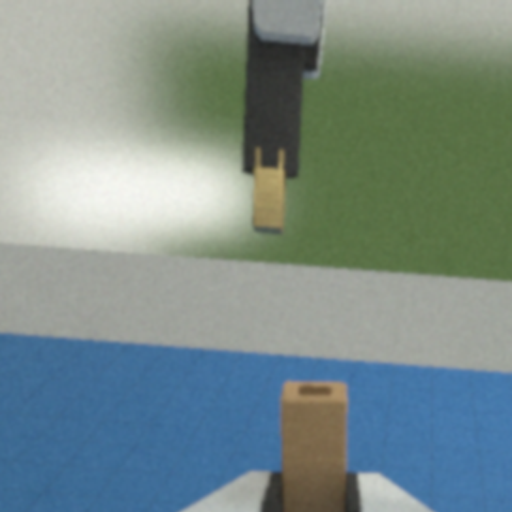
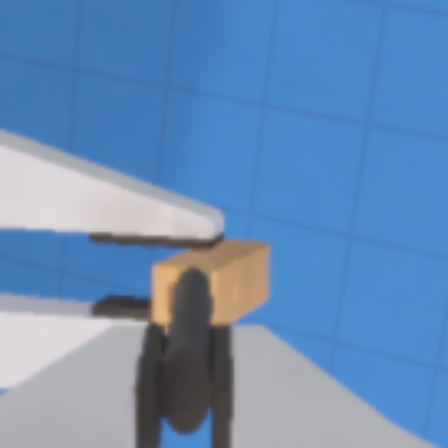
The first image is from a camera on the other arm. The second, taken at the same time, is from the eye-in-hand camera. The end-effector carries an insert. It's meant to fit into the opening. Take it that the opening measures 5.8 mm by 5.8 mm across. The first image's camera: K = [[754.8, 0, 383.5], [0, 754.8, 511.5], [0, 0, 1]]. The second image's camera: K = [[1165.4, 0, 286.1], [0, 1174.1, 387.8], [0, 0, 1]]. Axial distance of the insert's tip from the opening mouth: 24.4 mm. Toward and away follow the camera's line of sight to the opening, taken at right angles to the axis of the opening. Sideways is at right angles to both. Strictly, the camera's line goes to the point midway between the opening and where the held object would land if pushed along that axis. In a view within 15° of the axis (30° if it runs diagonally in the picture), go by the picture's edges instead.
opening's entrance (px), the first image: [314, 390]
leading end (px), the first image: [267, 230]
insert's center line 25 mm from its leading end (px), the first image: [274, 74]
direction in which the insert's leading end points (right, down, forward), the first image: [-0.06, 0.99, 0.11]
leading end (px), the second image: [194, 285]
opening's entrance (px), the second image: [183, 300]
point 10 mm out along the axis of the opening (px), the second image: [159, 312]
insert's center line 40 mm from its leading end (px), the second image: [186, 379]
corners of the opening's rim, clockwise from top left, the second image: [167, 280], [200, 284], [199, 319], [166, 315]
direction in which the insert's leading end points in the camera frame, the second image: [-0.05, -0.33, 0.94]
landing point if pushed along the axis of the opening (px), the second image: [250, 256]
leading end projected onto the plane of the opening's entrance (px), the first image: [271, 371]
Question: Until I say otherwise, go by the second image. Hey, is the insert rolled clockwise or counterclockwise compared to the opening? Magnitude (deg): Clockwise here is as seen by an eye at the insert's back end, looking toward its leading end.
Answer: Unclear from this view: somewhere between 14 degrees clockwise and 14 degrees counterclockwise. I'd look again from closer, or from another side.
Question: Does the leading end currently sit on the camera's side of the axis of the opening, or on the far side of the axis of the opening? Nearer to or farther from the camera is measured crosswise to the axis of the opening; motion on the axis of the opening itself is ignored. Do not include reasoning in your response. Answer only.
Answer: camera's side
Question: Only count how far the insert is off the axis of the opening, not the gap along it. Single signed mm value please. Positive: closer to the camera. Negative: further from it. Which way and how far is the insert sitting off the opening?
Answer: 13.8
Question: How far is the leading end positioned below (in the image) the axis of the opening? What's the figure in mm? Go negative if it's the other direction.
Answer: -1.2
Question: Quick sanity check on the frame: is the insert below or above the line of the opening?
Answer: Above
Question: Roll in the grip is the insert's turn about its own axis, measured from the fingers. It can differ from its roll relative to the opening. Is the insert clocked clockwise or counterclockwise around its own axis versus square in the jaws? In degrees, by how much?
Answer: Can't tell exactly from this view: somewhere between 14 degrees clockwise and 14 degrees counterclockwise. I'd look again from closer, or from another side.
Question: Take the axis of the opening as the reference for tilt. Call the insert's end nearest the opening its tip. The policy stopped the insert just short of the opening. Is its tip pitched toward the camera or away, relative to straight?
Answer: Its tip is pitched away from the camera.
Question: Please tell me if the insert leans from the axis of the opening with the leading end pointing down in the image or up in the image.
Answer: up
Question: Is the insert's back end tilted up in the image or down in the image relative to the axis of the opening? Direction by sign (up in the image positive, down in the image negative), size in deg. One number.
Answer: -12
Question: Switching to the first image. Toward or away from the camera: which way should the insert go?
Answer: Toward the camera
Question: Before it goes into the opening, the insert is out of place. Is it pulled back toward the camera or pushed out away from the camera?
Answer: Pushed out
